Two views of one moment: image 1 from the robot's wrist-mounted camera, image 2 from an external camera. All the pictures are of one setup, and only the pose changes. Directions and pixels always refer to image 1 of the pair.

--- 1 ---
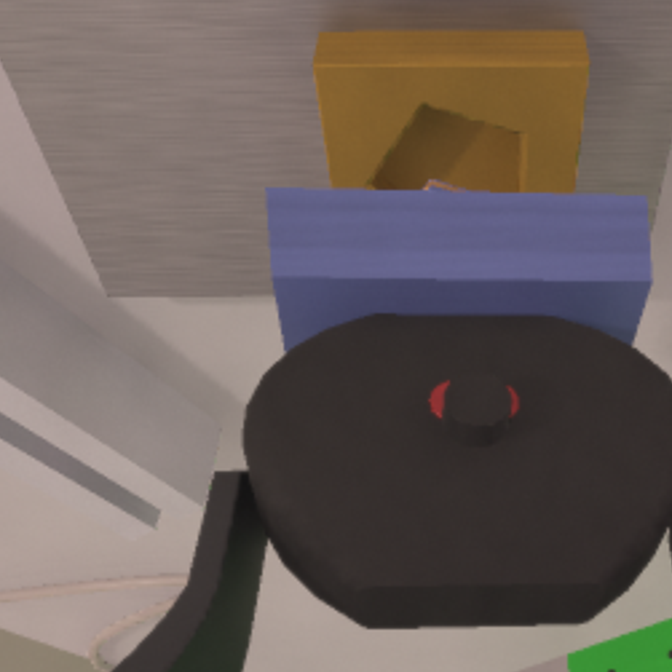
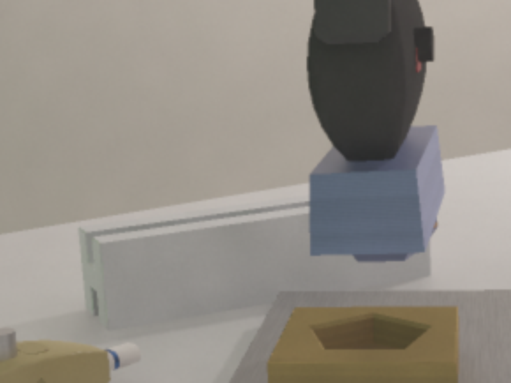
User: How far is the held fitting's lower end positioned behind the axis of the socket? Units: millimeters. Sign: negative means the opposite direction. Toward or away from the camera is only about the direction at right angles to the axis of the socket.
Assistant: -5.1
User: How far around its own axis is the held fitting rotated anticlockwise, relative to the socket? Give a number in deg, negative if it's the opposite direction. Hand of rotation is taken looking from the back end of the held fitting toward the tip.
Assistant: -3
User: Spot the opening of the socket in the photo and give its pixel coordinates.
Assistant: (453, 185)
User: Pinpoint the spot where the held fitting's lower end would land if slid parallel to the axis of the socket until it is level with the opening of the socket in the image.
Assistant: (453, 160)
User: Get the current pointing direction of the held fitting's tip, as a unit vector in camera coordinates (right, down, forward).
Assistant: [-0.05, -0.82, 0.56]

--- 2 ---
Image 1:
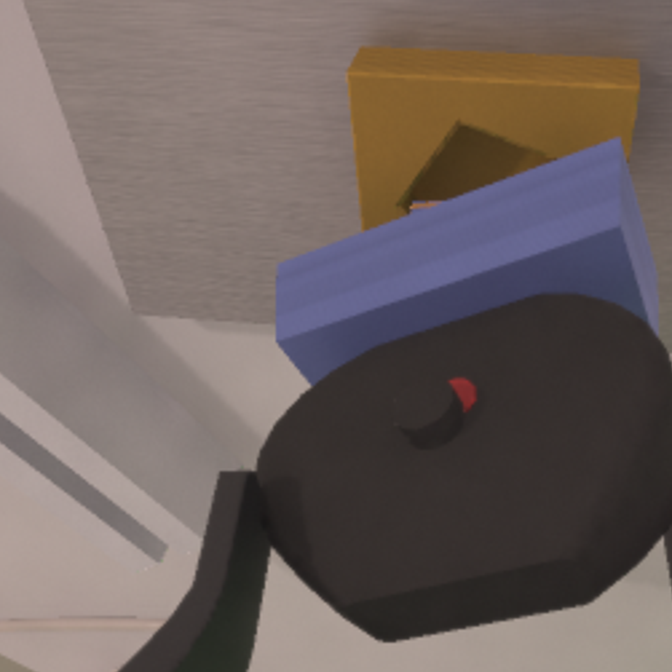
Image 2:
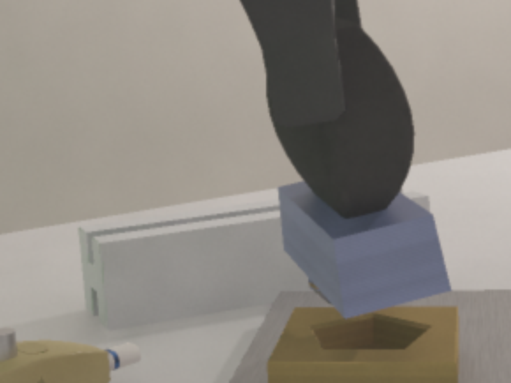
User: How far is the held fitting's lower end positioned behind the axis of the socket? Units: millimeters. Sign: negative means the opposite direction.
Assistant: 1.0
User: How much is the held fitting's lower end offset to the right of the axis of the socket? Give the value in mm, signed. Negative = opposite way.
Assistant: -2.4
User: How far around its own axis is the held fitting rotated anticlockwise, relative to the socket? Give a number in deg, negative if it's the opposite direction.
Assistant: 22
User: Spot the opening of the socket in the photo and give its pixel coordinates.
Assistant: (487, 213)
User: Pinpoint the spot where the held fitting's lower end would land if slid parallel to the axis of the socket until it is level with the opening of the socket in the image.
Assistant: (473, 215)
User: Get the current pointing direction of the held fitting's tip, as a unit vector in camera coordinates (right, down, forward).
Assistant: [0.00, -0.80, 0.60]

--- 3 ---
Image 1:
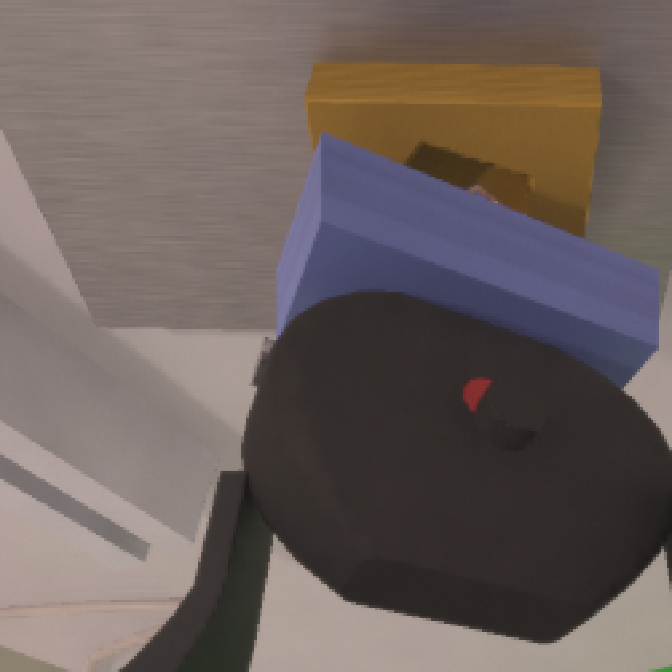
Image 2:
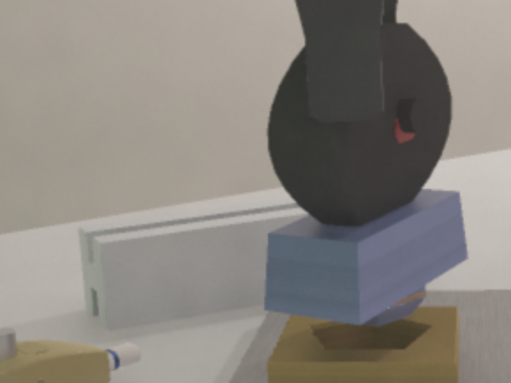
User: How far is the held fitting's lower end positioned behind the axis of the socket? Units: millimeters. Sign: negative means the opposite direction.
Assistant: -1.7
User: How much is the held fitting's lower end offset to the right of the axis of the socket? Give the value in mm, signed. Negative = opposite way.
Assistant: 2.4
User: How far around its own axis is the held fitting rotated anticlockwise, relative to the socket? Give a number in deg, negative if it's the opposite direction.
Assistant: -25
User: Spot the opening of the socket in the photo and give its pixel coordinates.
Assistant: (454, 227)
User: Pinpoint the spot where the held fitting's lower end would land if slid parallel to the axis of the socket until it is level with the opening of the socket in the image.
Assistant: (468, 220)
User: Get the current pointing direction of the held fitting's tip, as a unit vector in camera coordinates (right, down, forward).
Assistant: [0.00, -0.80, 0.60]

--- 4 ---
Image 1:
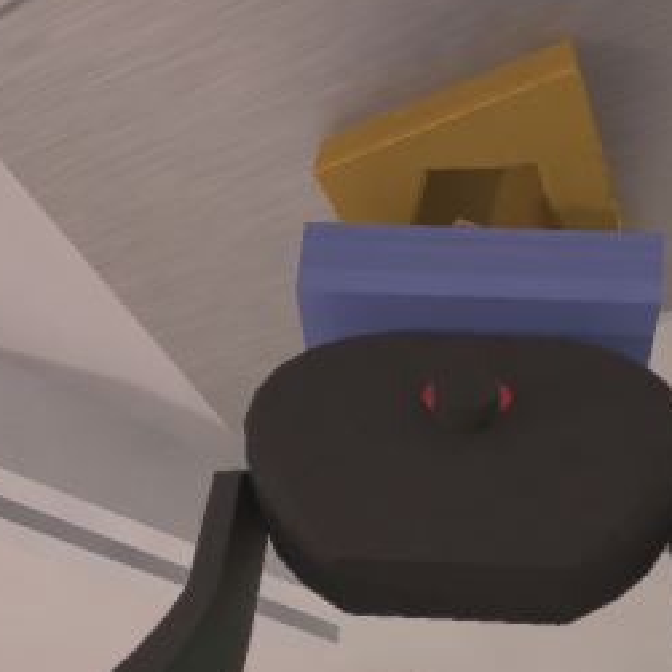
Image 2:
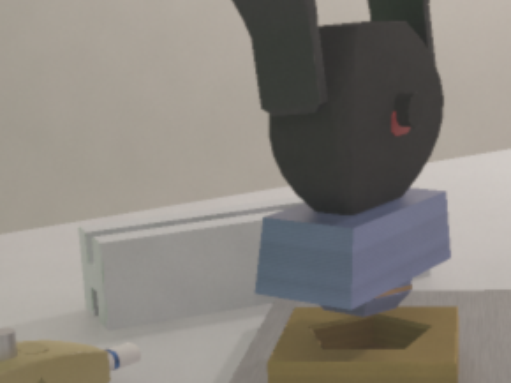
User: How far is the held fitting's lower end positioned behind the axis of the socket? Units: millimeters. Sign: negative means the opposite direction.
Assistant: 2.8
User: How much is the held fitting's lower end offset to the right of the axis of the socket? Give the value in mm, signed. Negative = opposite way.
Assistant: -0.2
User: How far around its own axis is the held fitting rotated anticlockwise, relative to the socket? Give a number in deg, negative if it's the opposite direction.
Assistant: -22
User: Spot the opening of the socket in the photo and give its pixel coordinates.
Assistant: (486, 239)
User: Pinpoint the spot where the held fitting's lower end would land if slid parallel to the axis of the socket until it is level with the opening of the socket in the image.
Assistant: (484, 253)
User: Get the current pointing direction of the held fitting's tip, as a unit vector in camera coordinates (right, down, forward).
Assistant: [0.06, -0.72, 0.69]

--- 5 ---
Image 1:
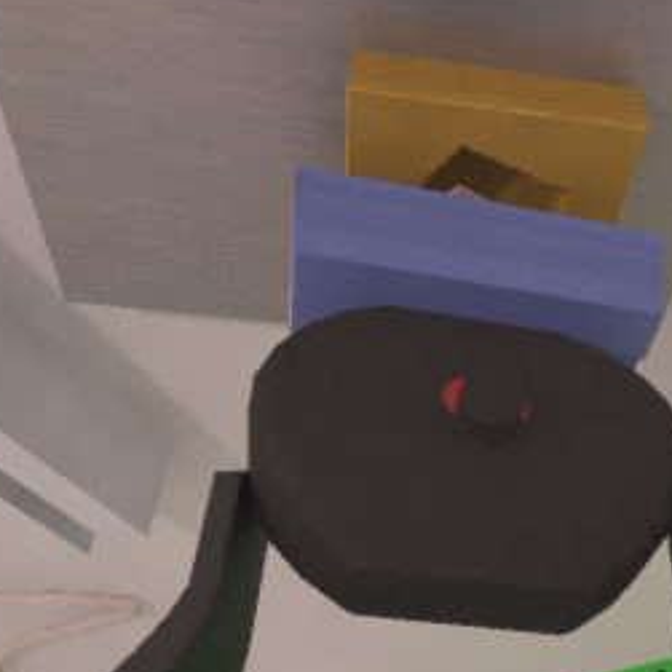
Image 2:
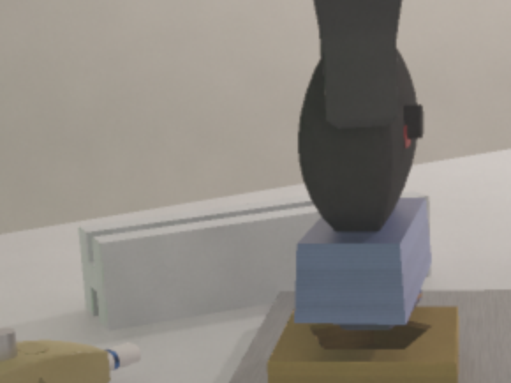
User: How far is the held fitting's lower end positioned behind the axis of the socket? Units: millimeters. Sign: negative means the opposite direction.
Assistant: -0.6
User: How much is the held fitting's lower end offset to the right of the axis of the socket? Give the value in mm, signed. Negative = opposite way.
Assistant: -2.0
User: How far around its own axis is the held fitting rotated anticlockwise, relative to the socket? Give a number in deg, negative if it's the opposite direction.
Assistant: -4
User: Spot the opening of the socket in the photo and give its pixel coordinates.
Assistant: (479, 234)
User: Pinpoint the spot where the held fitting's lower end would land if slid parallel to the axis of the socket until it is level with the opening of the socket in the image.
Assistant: (468, 231)
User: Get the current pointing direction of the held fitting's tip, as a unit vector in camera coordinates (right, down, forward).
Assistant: [0.00, -0.80, 0.60]

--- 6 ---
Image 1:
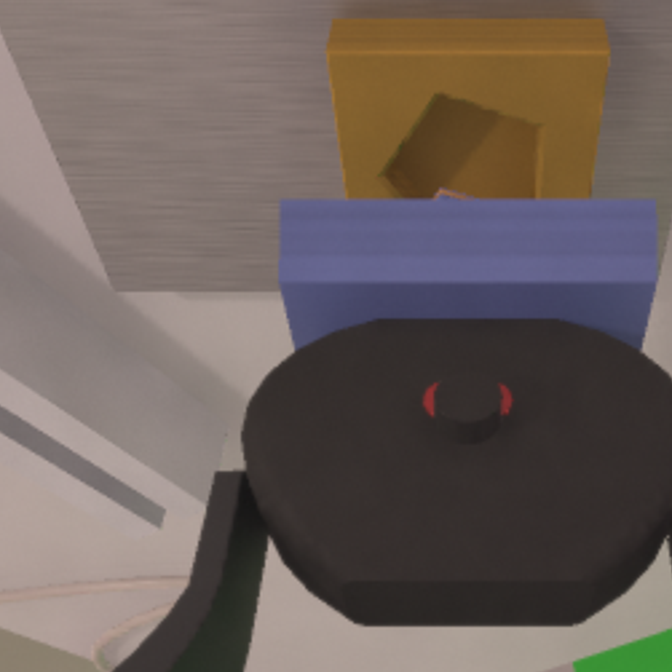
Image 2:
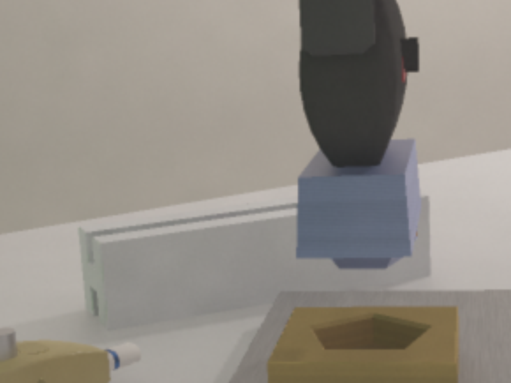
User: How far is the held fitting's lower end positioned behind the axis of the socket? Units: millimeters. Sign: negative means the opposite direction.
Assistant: 0.0
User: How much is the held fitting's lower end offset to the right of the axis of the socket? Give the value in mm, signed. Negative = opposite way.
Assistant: 0.0
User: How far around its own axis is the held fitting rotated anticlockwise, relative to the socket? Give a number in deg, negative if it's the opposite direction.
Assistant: 0
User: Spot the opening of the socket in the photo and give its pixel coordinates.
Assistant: (468, 177)
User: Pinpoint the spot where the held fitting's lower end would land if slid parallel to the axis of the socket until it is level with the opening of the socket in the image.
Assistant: (468, 177)
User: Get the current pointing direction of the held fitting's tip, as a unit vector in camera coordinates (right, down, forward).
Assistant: [0.00, -0.80, 0.60]
